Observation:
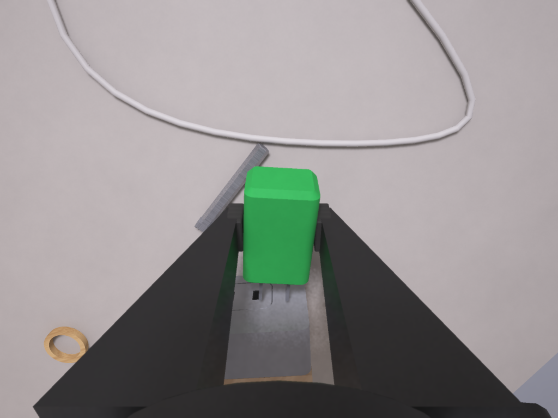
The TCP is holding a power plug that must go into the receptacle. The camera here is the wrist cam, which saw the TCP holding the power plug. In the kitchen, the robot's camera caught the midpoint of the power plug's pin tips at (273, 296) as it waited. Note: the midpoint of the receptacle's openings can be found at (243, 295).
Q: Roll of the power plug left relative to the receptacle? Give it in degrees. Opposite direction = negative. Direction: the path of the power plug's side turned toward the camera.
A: 0
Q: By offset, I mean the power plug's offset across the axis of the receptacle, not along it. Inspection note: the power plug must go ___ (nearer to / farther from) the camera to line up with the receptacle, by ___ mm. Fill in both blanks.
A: Farther from, 9 mm
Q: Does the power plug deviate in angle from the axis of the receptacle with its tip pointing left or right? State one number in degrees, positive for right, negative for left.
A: -6
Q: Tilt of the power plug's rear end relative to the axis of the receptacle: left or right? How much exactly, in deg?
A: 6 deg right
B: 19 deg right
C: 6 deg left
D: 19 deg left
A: A
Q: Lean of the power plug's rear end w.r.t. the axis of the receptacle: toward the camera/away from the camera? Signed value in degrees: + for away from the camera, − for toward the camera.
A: -11
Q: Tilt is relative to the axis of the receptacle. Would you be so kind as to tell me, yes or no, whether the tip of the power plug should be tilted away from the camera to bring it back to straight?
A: No
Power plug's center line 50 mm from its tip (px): (280, 209)
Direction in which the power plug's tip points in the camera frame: [-0.06, 0.84, 0.53]
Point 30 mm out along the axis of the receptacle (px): (237, 242)
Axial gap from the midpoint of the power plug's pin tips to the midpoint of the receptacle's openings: 4 mm
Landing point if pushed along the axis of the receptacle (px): (274, 303)
